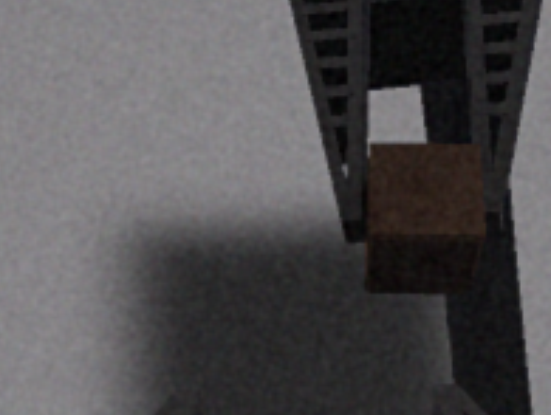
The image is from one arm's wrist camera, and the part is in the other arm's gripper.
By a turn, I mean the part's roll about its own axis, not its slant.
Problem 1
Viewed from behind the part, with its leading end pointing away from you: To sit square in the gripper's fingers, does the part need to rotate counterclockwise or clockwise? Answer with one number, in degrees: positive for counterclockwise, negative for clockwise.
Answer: -7.8
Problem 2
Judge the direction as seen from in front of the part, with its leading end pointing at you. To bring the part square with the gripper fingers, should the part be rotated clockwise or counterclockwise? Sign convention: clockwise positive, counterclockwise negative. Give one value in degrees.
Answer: -7.8
